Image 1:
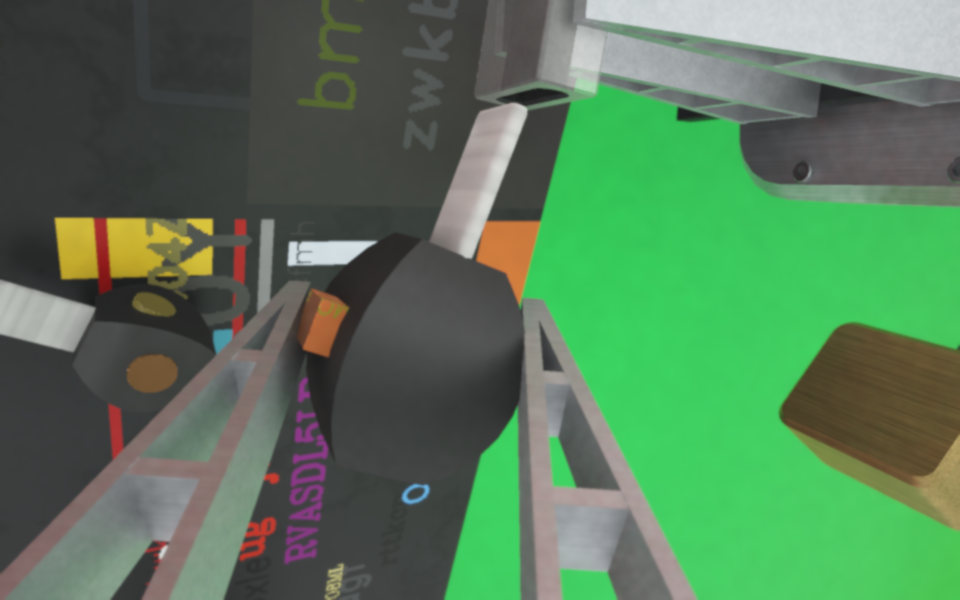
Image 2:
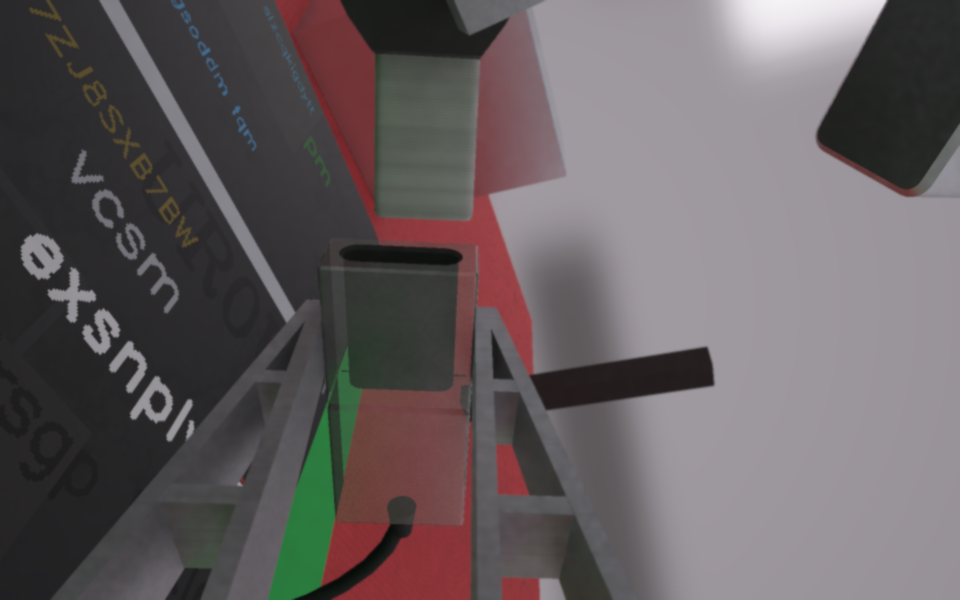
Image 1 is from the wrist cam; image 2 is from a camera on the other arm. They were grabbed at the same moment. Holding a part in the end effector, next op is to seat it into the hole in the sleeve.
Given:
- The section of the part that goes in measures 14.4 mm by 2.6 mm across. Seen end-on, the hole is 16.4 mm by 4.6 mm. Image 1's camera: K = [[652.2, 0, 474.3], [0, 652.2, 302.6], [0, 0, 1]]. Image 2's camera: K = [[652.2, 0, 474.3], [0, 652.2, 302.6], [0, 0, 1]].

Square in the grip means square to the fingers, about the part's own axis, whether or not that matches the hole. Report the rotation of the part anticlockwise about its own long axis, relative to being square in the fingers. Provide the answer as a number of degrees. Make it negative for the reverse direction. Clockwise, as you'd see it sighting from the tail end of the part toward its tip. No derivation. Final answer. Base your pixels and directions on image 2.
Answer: -23

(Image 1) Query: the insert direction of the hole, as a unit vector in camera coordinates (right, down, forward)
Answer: [0.16, -0.98, -0.12]

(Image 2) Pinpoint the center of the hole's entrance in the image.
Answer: (401, 254)

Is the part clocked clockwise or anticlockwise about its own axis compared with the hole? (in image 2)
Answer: Anticlockwise

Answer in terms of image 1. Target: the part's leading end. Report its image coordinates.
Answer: (502, 111)

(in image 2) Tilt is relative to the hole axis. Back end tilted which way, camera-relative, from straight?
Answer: Away from the camera.

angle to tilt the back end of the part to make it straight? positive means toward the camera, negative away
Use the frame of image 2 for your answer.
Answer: +13°

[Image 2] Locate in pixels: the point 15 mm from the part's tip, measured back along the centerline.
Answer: (426, 111)

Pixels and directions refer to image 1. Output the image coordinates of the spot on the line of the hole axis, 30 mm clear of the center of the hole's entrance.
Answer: (499, 288)

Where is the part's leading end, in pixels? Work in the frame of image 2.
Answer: (423, 217)

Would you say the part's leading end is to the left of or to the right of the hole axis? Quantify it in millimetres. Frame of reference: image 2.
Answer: 3 mm right

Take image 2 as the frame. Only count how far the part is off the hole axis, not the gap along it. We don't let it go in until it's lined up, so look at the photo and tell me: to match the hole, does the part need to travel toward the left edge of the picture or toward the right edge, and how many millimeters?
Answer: Toward the left edge, 3 mm

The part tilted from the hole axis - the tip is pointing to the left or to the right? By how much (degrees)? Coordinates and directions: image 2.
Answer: 1° left

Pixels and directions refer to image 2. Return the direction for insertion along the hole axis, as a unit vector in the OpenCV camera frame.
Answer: [-0.05, 0.87, 0.49]

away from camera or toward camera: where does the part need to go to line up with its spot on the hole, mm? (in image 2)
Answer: toward camera, 5 mm

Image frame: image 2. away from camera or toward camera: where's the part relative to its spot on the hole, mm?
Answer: away from camera, 5 mm

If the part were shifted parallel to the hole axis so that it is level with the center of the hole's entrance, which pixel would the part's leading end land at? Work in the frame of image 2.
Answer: (423, 239)

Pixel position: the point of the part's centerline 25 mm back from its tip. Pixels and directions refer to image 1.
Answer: (441, 269)

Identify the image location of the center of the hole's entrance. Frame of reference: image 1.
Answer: (530, 97)

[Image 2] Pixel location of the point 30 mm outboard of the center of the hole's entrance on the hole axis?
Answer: (400, 27)

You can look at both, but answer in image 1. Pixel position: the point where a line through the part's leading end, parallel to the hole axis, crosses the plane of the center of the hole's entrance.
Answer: (506, 87)
